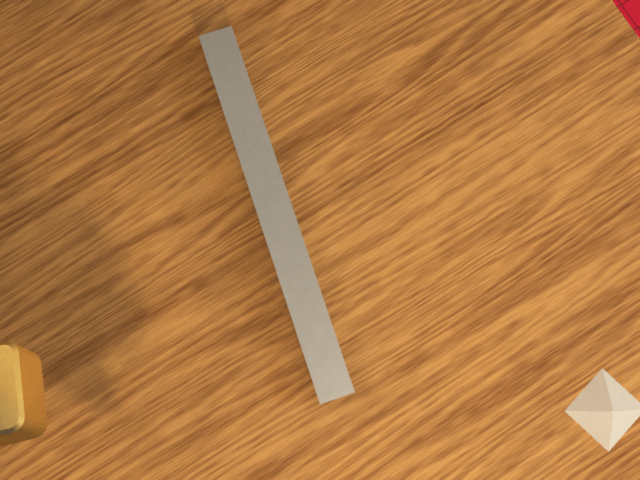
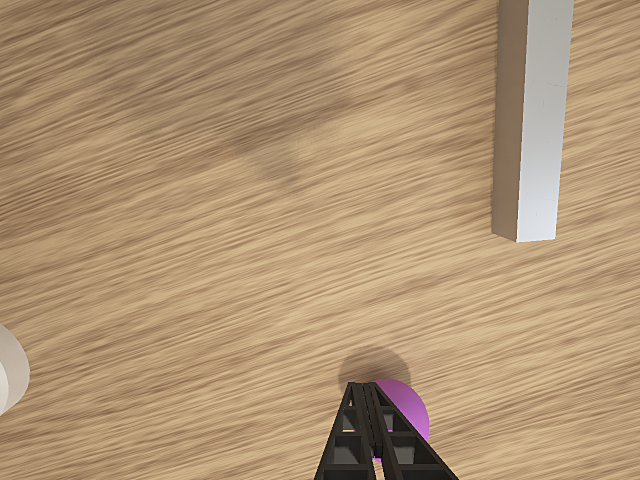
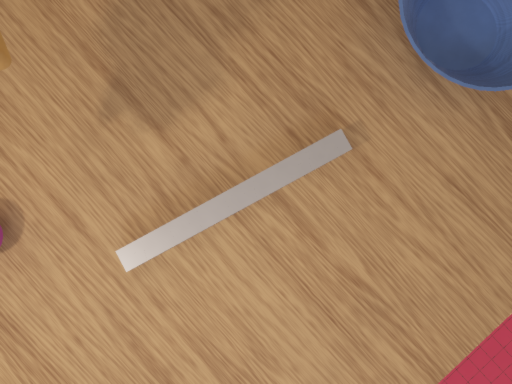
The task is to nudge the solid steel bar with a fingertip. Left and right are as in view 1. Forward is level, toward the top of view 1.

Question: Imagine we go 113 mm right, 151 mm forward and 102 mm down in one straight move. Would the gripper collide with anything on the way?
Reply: Yes
